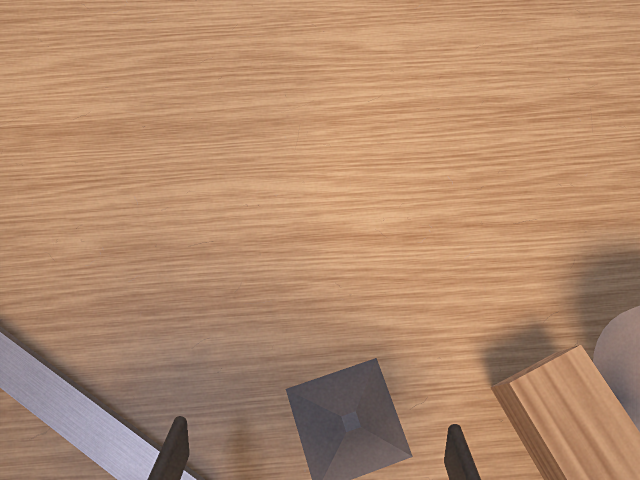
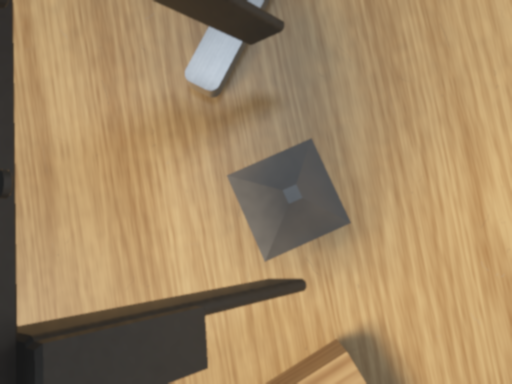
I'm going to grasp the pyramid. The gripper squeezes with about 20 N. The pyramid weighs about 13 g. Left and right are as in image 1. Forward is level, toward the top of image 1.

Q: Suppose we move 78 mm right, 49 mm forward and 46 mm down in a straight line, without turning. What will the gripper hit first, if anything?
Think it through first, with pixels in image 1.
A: Path of the gripper's tip: [317, 439] to [482, 323]
Height above the table: 39 mm to -7 mm
After 39 mm, a finger hits the wooden bar at [516, 393].
Answer: The wooden bar
